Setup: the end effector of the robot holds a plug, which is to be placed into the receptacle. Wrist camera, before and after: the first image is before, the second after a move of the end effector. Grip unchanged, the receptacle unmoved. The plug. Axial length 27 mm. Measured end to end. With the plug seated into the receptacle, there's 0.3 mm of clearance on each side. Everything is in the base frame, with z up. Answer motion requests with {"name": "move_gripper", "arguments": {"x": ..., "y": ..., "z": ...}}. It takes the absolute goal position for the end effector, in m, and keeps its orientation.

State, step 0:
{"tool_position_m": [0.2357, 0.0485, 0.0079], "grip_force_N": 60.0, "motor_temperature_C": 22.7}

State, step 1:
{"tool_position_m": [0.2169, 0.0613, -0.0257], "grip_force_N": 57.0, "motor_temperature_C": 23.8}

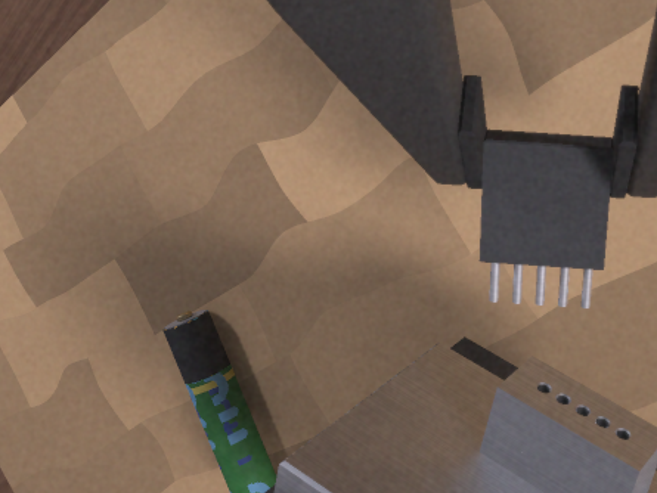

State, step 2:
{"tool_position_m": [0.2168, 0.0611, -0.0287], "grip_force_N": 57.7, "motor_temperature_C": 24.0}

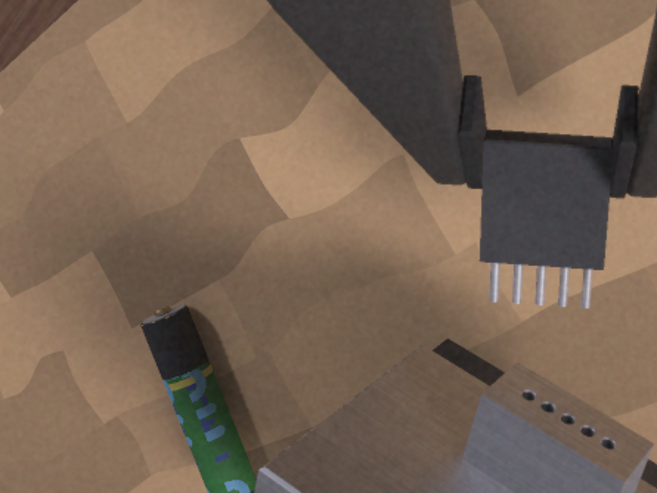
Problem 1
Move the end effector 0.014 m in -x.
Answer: {"name": "move_gripper", "arguments": {"x": 0.2028, "y": 0.0611, "z": -0.0287}}
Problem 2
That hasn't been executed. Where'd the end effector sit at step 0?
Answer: [0.2357, 0.0485, 0.0079]
